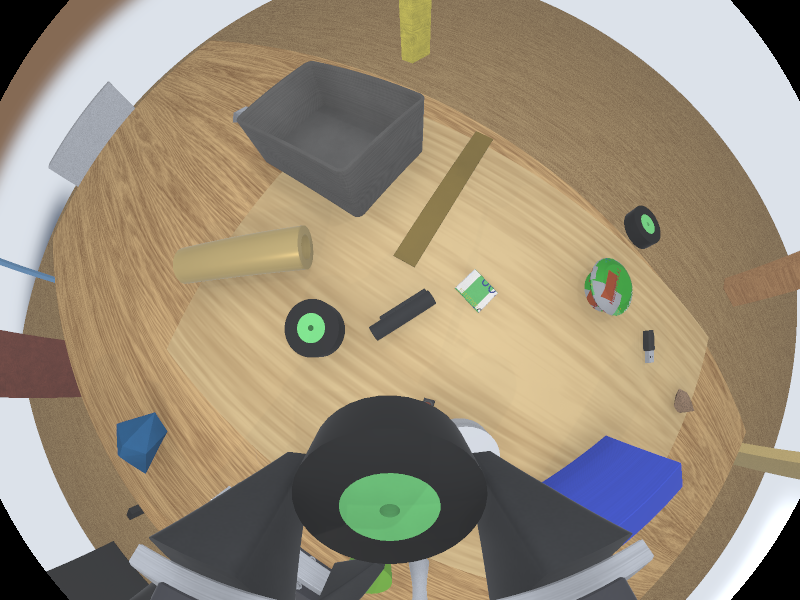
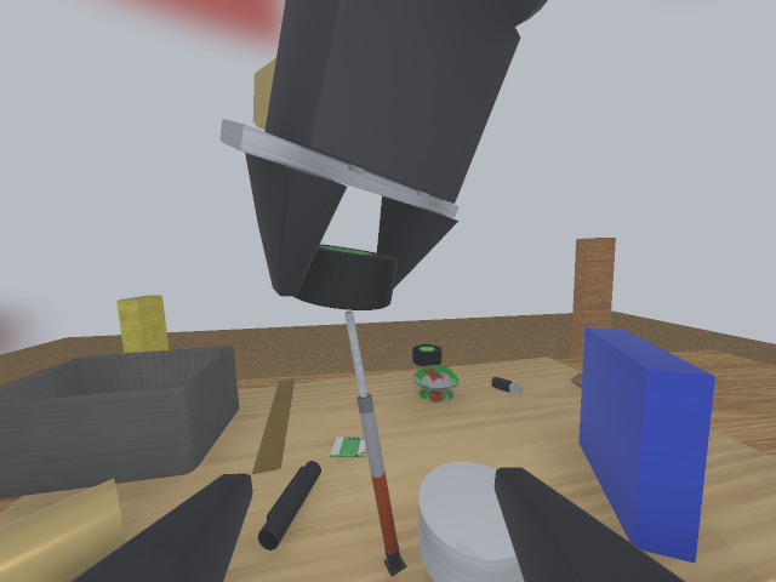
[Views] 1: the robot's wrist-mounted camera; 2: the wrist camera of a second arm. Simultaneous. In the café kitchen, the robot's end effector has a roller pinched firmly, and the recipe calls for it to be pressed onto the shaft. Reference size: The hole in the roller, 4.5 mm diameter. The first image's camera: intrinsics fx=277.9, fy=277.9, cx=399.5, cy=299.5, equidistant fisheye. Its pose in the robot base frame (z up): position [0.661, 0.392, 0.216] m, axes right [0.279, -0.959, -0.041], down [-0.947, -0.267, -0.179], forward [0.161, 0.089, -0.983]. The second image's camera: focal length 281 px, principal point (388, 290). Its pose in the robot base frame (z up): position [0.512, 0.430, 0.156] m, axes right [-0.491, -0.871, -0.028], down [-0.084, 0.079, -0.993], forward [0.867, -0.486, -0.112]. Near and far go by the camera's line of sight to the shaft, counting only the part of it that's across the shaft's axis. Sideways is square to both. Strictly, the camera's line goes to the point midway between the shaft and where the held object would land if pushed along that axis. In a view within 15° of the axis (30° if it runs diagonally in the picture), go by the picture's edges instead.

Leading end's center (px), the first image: (389, 464)
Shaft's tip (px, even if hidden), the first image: (393, 468)
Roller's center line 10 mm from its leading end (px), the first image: (389, 485)
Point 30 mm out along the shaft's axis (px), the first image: (365, 516)
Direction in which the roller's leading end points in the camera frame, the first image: [-0.04, 0.00, 1.00]
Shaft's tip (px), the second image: (348, 311)
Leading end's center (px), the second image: (340, 296)
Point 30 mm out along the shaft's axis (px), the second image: (335, 241)
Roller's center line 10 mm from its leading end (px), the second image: (343, 273)
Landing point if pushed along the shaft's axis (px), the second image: (343, 311)
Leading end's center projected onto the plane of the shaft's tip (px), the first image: (393, 457)

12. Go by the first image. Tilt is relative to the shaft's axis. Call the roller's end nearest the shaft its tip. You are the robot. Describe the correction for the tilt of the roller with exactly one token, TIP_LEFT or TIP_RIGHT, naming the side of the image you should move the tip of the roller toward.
TIP_RIGHT

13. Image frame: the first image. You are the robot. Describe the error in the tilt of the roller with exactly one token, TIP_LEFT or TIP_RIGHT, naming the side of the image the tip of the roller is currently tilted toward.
TIP_LEFT

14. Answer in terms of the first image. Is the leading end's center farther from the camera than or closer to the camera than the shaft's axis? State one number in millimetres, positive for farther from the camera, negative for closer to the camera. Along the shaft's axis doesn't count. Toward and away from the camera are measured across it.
-4

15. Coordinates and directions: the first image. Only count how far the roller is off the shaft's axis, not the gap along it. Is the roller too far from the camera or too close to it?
Too close to the camera, by 4 mm.

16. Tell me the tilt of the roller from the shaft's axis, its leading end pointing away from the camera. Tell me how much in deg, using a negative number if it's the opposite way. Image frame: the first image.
-6

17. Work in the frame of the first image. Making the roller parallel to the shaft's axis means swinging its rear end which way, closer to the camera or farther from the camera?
Closer

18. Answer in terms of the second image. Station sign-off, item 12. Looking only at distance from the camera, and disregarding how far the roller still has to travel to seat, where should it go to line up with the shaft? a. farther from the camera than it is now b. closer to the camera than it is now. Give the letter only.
b

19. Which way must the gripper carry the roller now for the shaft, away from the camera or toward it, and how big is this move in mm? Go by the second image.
Toward the camera, 3 mm.

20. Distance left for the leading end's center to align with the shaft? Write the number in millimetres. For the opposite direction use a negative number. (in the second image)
-2

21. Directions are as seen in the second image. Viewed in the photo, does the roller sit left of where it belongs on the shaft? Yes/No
Yes
